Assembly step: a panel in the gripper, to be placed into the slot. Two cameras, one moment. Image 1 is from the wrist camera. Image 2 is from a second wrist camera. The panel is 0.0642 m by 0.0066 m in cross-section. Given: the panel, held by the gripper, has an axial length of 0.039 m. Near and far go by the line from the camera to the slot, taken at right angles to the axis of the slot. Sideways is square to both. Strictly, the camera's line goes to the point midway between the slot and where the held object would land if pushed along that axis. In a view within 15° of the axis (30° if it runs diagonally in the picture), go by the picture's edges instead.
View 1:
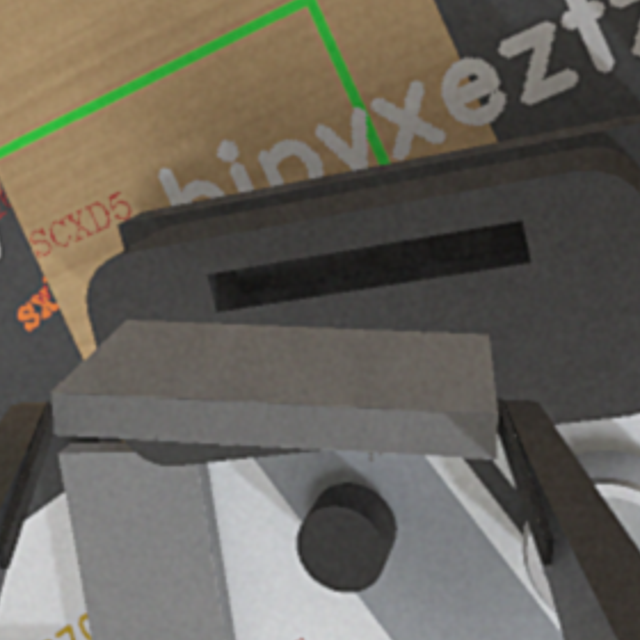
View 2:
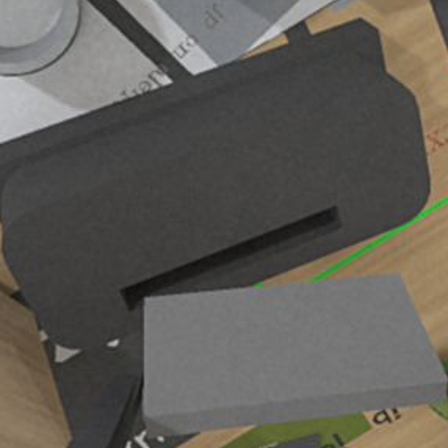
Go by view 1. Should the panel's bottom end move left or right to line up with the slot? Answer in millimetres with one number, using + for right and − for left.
3
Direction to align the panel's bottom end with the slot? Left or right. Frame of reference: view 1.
right
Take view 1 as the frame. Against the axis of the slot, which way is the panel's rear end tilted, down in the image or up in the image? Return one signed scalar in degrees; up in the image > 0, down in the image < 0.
3
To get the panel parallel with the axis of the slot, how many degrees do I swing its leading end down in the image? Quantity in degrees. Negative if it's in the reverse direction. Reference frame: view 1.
-3
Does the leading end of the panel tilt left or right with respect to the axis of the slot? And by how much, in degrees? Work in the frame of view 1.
9 degrees left
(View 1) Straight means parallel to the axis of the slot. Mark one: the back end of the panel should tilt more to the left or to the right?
left
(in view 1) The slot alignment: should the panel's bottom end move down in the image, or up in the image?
up
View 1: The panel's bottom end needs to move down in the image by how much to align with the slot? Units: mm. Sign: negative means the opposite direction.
-6
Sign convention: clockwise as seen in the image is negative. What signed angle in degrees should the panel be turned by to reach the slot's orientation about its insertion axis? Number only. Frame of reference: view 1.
13
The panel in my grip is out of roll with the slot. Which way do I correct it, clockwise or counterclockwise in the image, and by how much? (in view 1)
Counterclockwise, by 13°.
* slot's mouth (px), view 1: [361, 268]
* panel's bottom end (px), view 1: [303, 345]
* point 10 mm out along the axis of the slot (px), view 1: [349, 282]
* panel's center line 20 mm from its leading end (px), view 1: [287, 381]
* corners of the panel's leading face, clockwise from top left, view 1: [127, 319], [488, 334], [488, 371], [127, 355]
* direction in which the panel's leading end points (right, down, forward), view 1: [0.15, -0.13, 0.98]
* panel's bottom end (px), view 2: [274, 295]
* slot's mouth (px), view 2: [234, 258]
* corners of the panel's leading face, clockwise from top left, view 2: [144, 297], [399, 272], [397, 292], [147, 318]
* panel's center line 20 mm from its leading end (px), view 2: [286, 348]
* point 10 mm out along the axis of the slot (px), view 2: [243, 276]
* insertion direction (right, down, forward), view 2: [-0.31, -0.46, 0.83]
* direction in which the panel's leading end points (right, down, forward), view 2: [-0.16, -0.52, 0.84]
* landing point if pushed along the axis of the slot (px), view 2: [245, 237]
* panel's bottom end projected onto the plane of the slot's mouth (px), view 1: [345, 298]
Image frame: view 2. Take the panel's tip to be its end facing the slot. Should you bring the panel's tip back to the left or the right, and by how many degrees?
The left, 9°
